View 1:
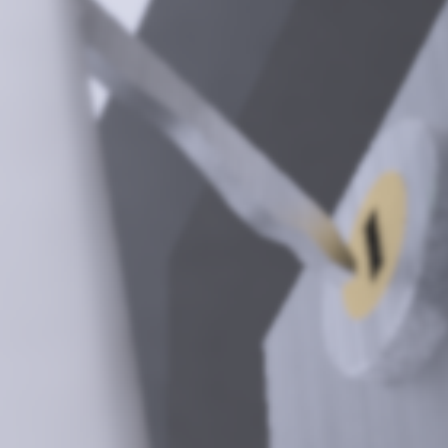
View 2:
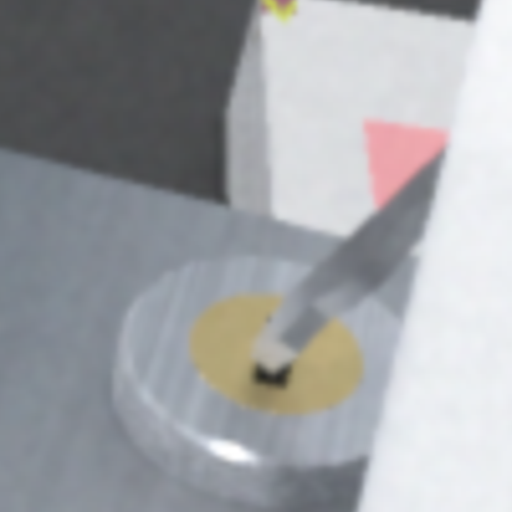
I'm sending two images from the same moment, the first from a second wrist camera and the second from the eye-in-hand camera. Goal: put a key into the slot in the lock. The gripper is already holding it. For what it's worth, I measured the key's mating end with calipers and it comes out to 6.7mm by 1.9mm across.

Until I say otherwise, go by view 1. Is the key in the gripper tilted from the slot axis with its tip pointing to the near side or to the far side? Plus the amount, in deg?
far side, 13.1 deg

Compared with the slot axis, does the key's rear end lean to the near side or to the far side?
near side

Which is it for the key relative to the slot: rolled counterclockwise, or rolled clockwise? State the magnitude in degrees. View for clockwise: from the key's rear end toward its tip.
0.0 deg

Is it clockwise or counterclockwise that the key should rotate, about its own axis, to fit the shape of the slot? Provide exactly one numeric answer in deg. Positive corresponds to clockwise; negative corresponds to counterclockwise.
0.0

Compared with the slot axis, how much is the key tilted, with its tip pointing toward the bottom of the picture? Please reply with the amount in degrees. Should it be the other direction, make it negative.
24.5

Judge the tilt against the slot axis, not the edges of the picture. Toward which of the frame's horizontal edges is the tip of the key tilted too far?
Toward the bottom edge

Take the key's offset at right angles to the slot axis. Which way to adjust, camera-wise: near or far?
Far.

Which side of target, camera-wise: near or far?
Near.

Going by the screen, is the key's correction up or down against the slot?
The correction is up on the screen.

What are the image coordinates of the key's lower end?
(347, 274)

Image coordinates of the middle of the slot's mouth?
(374, 244)

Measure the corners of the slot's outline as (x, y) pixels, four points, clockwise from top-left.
(375, 204), (385, 263), (371, 286), (363, 226)

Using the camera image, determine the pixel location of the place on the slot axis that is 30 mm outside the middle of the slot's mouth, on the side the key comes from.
(27, 152)

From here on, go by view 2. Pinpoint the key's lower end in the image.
(263, 356)

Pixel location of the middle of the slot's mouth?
(277, 352)

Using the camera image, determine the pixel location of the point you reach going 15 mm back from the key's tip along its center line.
(406, 221)

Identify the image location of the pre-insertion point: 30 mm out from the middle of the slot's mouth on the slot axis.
(377, 10)

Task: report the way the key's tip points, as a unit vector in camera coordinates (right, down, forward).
[-0.71, 0.66, 0.25]

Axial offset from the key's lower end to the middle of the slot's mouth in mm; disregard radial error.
2 mm

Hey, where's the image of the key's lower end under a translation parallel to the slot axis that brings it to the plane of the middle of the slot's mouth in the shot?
(256, 381)

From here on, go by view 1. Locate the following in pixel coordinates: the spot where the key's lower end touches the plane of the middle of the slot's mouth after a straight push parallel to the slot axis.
(373, 281)

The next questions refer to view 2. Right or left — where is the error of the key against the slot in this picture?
Left

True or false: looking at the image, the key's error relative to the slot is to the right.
False
